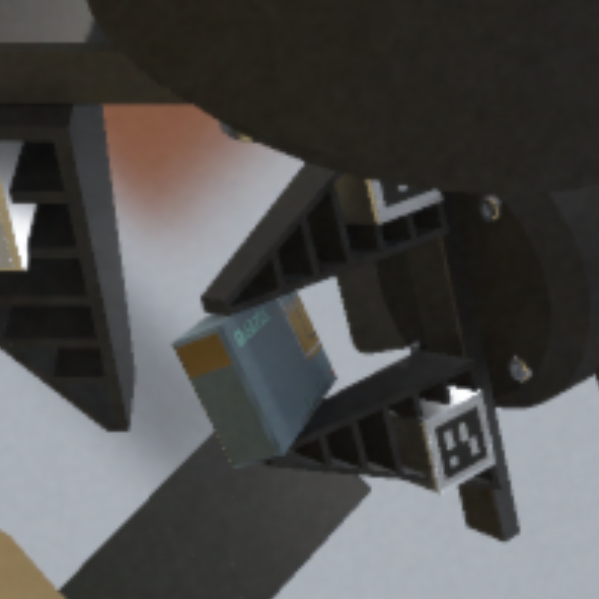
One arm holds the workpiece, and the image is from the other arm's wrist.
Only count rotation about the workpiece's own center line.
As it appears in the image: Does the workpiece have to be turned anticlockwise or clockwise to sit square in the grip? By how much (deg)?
clockwise, 11°

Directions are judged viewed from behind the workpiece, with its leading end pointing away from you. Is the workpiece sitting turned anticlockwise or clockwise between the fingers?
clockwise

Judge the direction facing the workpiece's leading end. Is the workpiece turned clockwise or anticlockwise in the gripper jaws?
anticlockwise
